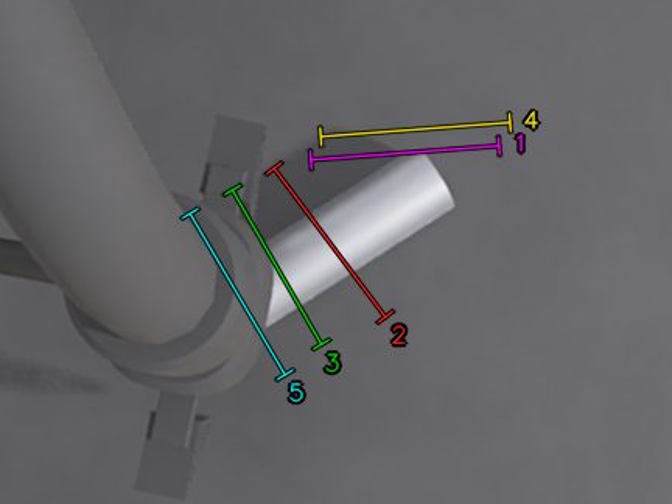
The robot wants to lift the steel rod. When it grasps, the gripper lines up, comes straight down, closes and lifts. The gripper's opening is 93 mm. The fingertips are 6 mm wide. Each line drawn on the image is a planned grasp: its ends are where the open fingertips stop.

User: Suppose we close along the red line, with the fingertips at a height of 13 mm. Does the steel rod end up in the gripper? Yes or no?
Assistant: Yes
